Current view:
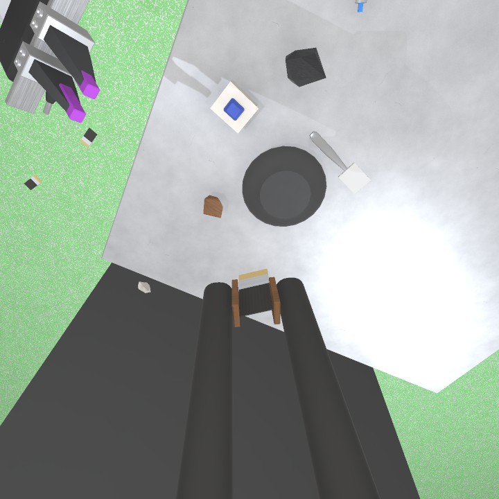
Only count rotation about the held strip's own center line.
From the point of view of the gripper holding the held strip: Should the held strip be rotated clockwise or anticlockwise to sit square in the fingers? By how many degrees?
13 deg clockwise

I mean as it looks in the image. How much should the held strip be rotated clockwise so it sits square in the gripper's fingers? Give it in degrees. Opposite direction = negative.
13

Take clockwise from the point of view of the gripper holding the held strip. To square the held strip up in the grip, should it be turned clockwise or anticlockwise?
clockwise

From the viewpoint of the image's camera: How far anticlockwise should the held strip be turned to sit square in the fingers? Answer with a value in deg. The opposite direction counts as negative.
-13
